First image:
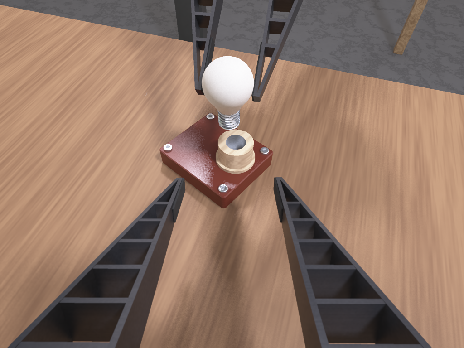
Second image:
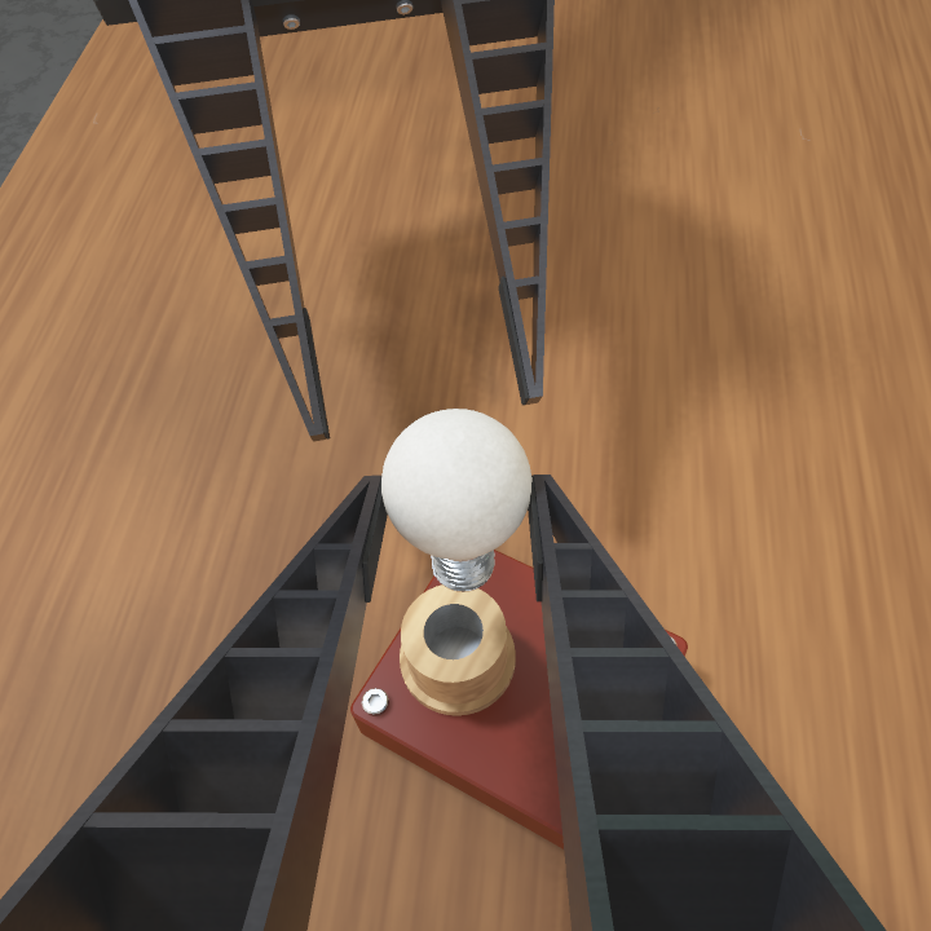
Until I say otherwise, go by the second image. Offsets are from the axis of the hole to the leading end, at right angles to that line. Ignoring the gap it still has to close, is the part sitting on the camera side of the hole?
No
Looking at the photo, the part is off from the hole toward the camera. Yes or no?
No
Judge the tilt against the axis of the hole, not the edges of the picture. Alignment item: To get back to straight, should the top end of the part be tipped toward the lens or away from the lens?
The top end should be tipped 3° toward the lens.
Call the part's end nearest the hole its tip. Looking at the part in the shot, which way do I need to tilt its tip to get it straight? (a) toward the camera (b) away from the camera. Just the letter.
b
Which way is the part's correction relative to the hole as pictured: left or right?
Left
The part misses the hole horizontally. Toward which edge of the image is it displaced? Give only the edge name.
right
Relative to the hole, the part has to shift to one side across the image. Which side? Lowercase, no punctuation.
left
